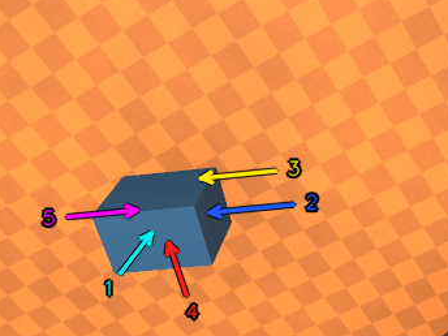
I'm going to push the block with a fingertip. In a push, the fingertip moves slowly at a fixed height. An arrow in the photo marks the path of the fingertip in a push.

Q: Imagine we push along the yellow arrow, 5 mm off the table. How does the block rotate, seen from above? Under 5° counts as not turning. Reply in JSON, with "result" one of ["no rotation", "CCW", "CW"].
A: {"result": "CCW"}
